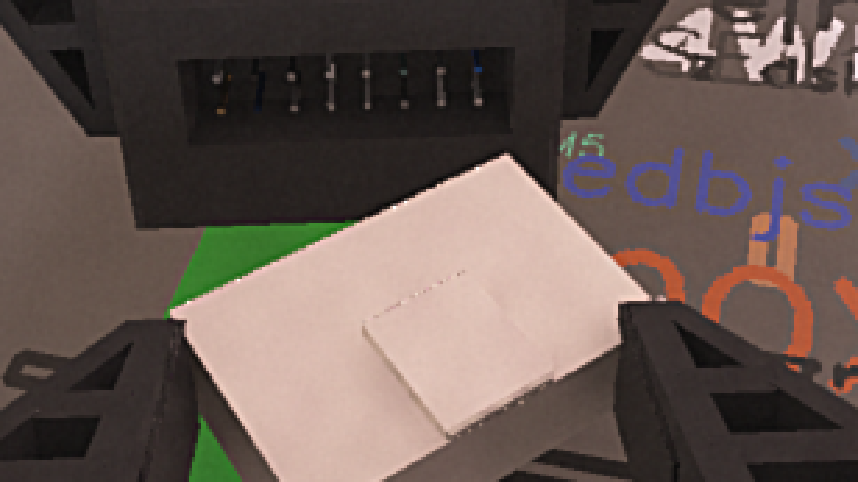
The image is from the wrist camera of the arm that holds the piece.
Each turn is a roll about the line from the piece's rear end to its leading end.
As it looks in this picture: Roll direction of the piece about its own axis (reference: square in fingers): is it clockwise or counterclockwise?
clockwise
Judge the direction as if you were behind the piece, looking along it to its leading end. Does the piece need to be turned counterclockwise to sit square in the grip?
yes
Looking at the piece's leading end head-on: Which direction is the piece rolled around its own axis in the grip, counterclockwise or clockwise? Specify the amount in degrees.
counterclockwise, 3.6°
